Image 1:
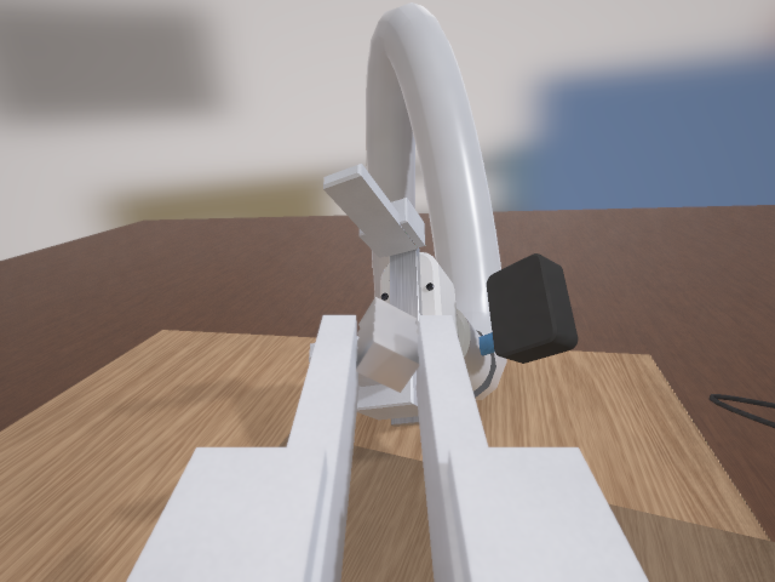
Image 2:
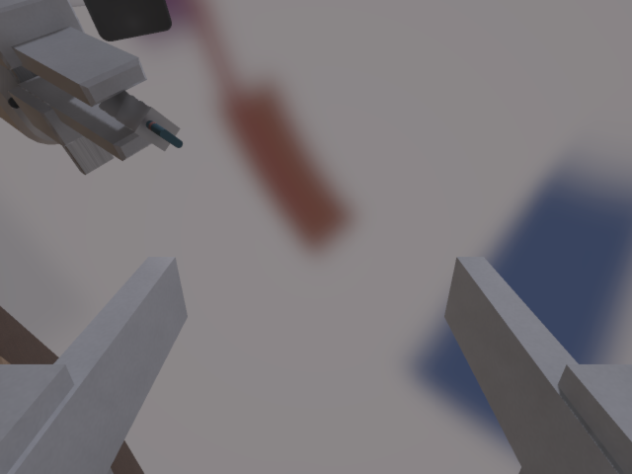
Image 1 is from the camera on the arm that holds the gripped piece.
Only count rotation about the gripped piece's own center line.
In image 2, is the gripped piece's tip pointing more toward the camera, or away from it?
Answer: Toward
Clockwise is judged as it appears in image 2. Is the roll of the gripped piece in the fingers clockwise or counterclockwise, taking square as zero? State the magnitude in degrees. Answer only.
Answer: Counterclockwise, 29.9°
